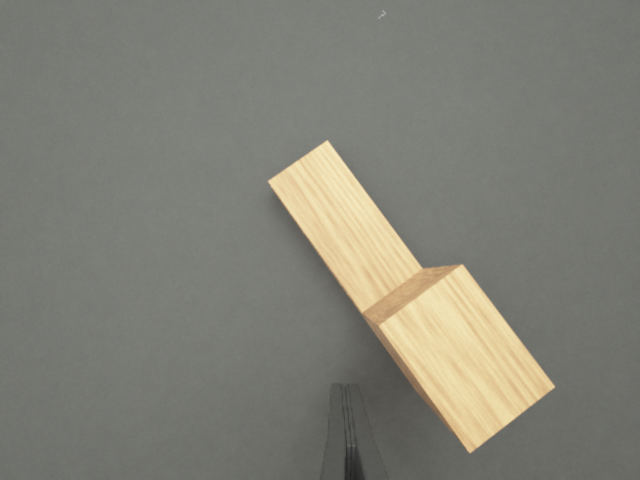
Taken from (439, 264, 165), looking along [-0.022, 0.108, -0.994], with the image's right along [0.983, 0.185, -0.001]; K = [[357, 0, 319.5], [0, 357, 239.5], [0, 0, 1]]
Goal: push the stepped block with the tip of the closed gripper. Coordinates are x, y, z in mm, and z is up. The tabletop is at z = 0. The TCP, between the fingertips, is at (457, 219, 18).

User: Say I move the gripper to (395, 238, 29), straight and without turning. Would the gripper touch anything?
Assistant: No.

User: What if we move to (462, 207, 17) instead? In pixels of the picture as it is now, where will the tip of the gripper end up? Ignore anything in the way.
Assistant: (350, 433)

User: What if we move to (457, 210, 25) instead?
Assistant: (341, 431)

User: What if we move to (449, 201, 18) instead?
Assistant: (315, 443)
